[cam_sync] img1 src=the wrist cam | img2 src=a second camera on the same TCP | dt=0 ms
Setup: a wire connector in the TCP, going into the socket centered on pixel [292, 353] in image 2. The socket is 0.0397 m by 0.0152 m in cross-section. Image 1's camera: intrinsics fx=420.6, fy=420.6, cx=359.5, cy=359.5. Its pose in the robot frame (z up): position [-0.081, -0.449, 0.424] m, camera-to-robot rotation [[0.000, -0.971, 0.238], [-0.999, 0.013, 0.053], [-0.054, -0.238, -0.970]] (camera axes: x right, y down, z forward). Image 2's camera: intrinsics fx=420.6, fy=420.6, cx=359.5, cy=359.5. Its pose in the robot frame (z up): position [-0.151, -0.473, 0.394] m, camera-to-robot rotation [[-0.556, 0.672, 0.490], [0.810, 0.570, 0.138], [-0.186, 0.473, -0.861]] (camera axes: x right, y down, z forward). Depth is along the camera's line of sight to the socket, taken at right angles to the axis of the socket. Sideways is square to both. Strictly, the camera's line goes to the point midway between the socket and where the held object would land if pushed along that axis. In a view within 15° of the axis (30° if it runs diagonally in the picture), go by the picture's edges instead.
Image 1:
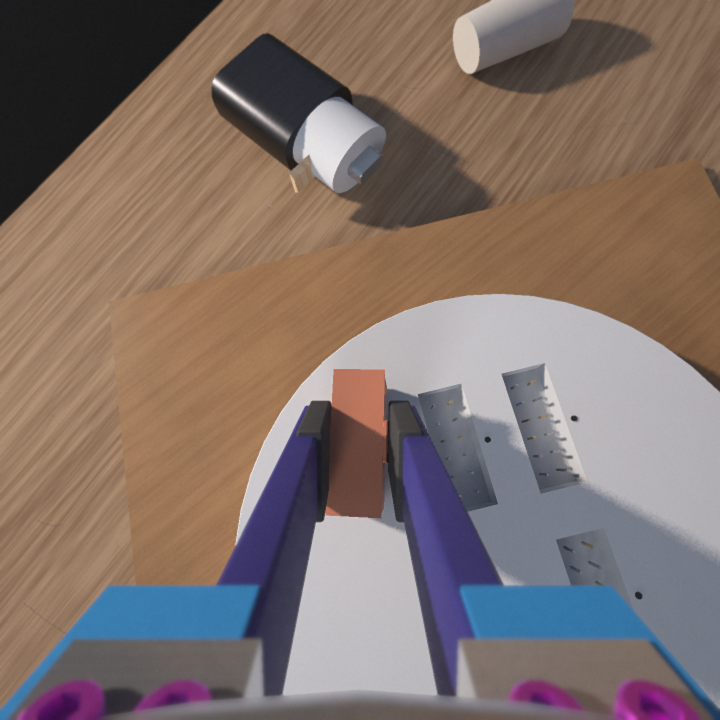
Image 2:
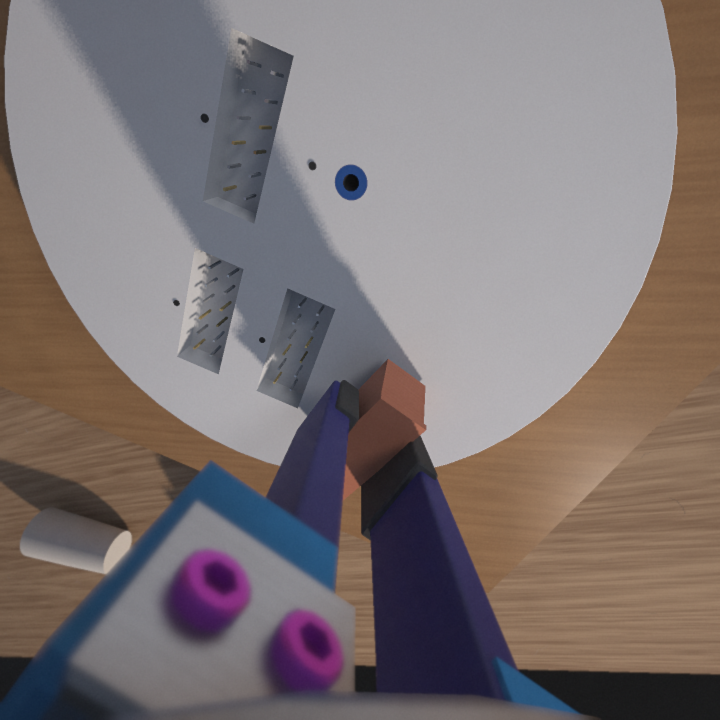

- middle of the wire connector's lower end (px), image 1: (363, 444)
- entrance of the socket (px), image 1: (456, 447)
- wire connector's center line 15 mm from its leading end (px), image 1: (358, 441)
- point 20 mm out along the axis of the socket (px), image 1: (468, 444)
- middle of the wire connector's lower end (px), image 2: (368, 409)
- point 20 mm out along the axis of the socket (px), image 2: (269, 386)
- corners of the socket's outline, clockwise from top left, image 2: (287, 288), (335, 309), (297, 408), (256, 390)
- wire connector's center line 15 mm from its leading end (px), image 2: (361, 441)
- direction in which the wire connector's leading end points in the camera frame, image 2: [0.16, -0.51, 0.84]
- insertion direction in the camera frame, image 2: [0.19, -0.47, 0.86]
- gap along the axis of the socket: 1 mm
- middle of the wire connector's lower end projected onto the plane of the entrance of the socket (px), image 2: (369, 408)
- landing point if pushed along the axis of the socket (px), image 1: (363, 444)
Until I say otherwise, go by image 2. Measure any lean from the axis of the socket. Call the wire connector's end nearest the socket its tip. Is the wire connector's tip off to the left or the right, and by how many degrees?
The left, 3°
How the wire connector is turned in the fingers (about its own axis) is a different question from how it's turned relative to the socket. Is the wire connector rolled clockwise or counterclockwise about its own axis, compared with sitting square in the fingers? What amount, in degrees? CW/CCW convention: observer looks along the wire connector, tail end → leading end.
clockwise, 2°
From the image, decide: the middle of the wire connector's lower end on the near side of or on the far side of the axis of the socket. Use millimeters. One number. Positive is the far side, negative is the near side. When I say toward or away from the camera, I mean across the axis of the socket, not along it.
7
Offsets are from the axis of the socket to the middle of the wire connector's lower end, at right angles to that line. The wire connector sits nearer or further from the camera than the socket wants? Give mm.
Further, 7 mm.
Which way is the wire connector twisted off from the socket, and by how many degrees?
Clockwise, 16°
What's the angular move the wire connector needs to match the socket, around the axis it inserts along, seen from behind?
16 degrees counterclockwise
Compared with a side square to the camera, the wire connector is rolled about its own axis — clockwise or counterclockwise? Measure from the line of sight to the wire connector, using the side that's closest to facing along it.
clockwise
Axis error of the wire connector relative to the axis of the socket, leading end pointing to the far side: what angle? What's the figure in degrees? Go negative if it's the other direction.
-1
